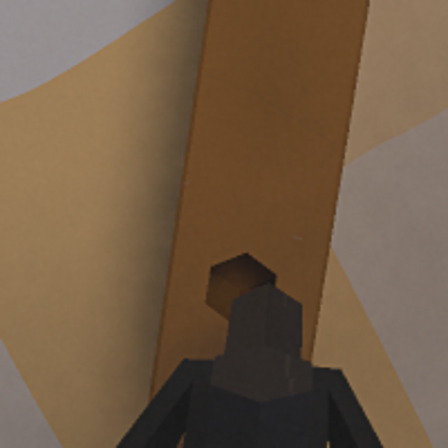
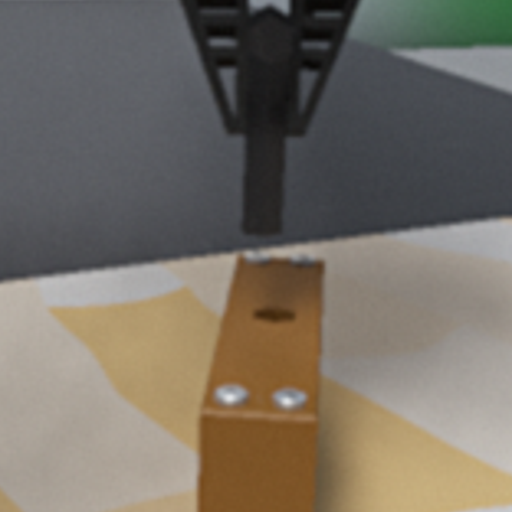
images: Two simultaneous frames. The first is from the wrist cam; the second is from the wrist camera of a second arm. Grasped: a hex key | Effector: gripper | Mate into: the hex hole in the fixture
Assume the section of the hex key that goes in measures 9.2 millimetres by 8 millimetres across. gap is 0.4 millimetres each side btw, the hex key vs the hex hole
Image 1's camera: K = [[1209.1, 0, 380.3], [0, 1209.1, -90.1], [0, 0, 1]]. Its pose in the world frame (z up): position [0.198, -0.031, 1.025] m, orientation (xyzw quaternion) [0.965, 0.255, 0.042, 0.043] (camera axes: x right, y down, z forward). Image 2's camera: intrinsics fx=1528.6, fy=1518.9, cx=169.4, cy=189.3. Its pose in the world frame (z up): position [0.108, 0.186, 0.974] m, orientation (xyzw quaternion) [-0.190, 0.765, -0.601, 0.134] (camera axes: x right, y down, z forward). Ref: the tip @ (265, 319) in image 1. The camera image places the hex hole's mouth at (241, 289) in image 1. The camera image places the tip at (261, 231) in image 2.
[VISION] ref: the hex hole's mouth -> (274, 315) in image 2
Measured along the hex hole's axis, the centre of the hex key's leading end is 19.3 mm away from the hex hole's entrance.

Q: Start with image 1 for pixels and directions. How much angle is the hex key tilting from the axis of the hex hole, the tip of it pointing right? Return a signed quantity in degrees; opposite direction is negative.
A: 0
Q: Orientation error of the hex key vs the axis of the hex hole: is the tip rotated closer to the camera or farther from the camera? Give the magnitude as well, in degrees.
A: 0 deg
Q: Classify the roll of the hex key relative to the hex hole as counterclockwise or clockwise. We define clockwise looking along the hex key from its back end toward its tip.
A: counterclockwise
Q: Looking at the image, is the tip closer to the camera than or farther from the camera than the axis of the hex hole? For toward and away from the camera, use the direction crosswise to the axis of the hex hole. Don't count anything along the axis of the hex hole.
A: closer
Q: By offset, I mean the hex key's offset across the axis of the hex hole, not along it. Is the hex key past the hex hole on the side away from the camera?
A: No
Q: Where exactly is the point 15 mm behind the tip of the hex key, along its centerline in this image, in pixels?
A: (260, 384)
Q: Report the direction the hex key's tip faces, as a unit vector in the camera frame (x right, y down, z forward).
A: [-0.06, -0.10, 0.99]
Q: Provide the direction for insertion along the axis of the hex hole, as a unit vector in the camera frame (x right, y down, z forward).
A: [-0.06, -0.10, 0.99]
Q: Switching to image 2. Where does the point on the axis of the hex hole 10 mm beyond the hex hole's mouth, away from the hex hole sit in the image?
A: (276, 268)
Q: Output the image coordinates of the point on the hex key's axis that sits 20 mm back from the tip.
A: (265, 134)
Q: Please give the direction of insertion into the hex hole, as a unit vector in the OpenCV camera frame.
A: [-0.02, 0.97, 0.24]
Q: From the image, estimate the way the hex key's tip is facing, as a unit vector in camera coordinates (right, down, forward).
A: [-0.02, 0.97, 0.24]
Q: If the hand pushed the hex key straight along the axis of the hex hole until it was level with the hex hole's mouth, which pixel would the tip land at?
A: (258, 322)
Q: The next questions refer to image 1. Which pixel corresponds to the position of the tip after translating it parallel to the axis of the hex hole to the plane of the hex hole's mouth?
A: (271, 254)
